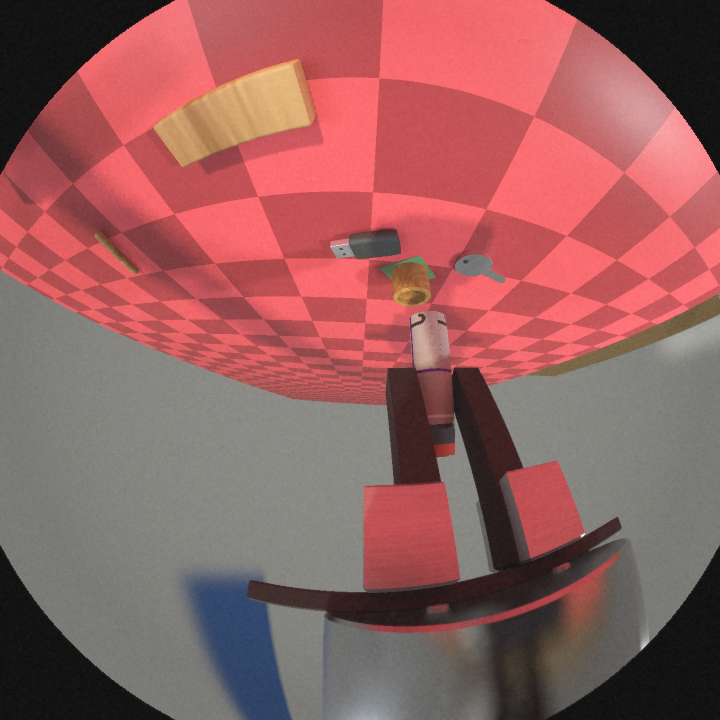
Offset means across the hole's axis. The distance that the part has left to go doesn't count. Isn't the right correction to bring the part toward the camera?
No
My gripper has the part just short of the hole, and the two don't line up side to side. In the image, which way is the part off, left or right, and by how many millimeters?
Right, 7.4 mm
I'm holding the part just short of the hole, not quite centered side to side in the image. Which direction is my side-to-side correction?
Leftward.
